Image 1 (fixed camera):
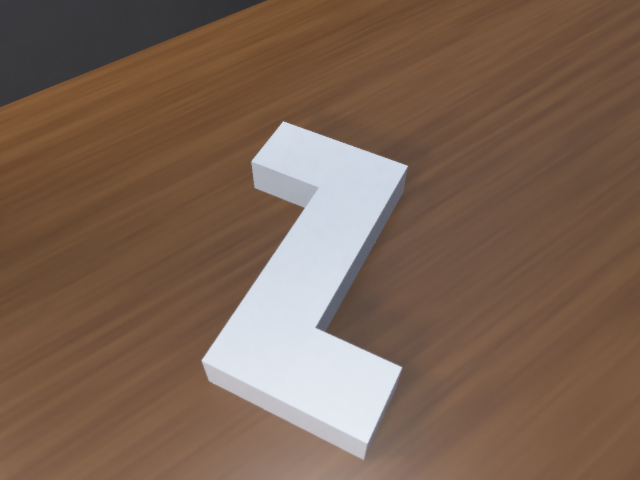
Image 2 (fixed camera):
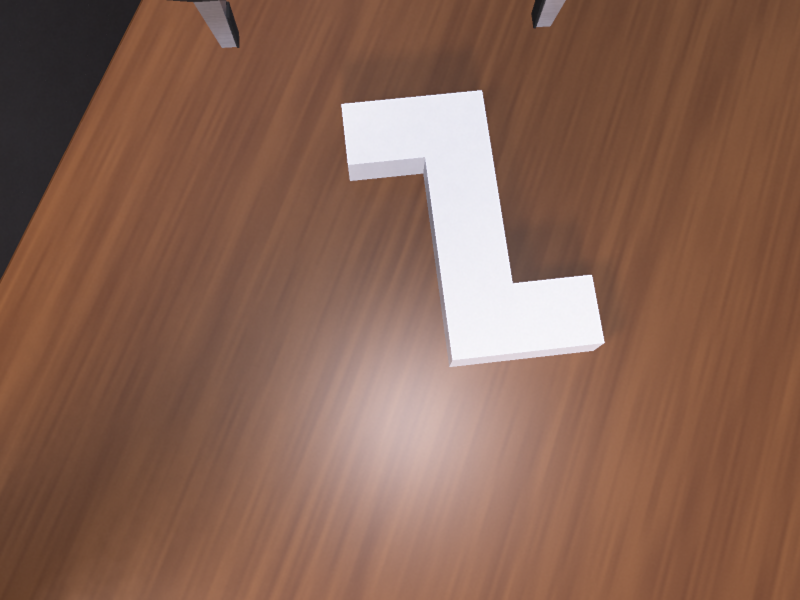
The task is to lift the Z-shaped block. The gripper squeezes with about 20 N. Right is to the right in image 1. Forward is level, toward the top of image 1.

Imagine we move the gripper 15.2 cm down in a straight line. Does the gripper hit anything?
Yes.
